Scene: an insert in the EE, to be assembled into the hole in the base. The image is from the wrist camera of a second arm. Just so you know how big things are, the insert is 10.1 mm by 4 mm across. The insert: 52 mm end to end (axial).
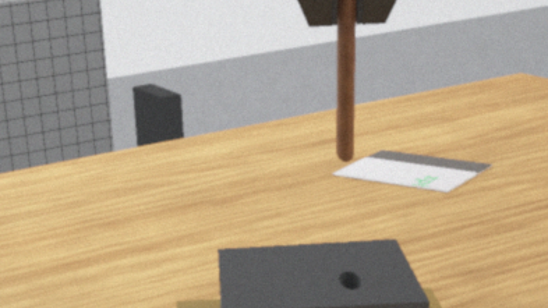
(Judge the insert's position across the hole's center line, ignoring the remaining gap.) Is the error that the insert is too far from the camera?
Yes
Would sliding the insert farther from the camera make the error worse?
Yes
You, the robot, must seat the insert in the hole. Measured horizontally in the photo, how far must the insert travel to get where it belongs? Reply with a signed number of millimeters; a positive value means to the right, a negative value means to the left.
+1 mm
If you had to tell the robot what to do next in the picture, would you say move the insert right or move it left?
I'd say move it right.
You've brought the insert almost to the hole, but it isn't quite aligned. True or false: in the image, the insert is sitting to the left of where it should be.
True
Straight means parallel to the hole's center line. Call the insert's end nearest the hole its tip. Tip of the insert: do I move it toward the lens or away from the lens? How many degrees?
Toward the lens, 7°
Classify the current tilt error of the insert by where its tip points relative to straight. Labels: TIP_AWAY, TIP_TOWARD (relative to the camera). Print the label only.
TIP_AWAY
